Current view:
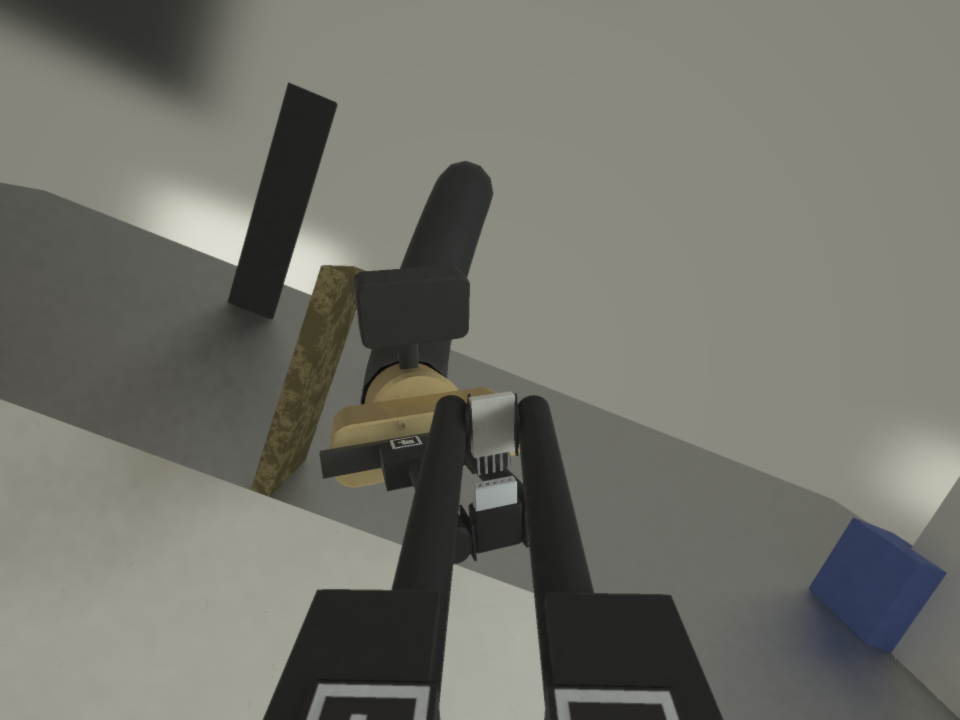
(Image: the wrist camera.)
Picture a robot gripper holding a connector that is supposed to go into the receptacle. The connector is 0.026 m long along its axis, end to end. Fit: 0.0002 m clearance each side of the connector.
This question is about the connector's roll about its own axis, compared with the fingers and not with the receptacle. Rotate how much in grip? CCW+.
-17°
